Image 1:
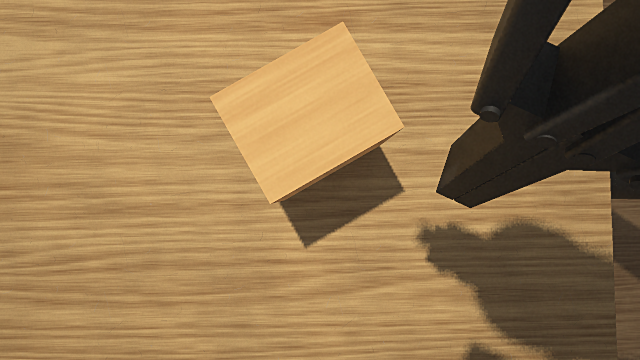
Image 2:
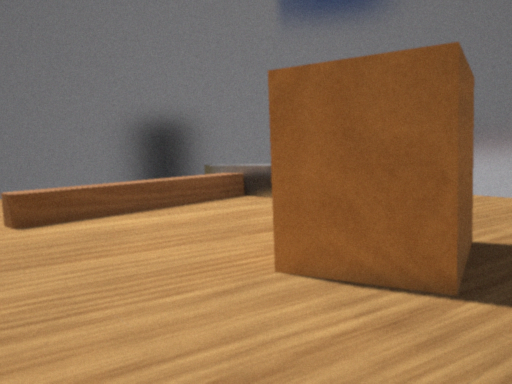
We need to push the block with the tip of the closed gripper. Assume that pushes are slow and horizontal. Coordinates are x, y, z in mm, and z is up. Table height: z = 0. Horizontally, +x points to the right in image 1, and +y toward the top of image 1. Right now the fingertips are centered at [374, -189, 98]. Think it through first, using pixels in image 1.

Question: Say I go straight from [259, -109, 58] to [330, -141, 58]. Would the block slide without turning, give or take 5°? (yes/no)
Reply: Center of mass: [309, 125]
Path: [211, 27] to [347, 86]
Looking along the push, its line passes 24 mm left of the center of mass.
Pushing on the left turns it clockwise.
Answer: no
